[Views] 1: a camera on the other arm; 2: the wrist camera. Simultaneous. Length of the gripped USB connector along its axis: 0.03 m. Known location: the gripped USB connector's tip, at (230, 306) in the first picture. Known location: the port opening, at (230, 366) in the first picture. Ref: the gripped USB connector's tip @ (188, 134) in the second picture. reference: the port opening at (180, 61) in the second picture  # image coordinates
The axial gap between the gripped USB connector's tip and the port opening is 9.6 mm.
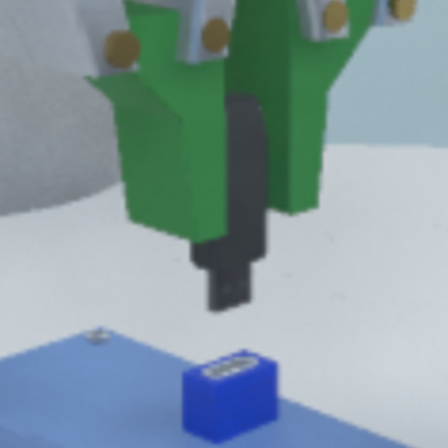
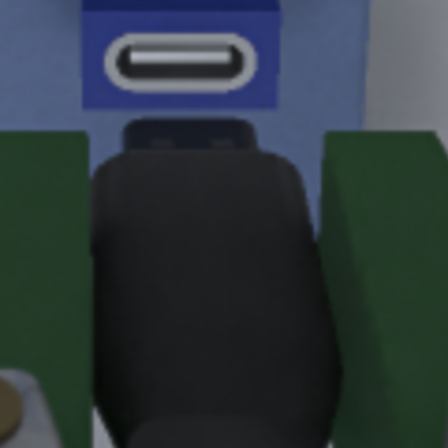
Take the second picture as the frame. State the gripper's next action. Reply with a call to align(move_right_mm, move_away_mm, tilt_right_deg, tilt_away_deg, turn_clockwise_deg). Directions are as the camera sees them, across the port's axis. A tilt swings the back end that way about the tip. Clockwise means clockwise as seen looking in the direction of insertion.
align(0.0, 0.0, 0, 0, 0)
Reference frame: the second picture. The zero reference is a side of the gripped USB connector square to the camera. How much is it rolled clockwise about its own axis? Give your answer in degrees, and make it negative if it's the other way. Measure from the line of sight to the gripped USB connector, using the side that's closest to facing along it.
7
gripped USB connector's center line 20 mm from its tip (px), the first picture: (228, 172)
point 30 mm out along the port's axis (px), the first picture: (228, 169)
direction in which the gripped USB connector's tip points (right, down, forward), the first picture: [-0.03, 0.90, 0.43]
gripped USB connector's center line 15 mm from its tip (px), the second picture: (204, 272)
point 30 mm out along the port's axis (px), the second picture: (210, 332)
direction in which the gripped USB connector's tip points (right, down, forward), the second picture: [0.00, -0.34, 0.94]
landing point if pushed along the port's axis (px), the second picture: (180, 61)
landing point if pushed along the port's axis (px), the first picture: (230, 366)
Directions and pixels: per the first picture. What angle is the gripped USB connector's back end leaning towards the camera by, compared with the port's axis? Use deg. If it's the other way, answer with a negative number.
0
